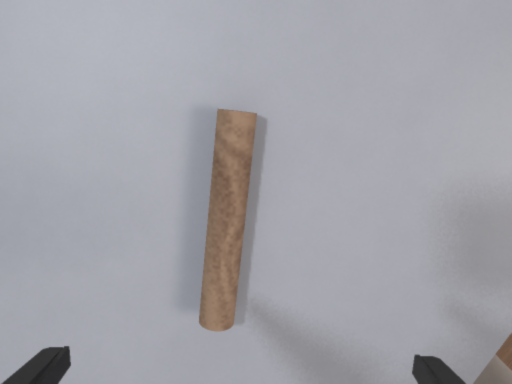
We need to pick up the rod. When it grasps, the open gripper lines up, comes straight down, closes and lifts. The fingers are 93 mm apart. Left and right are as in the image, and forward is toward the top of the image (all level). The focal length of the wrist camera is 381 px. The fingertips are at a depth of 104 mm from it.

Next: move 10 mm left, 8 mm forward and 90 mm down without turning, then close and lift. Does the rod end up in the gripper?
No.
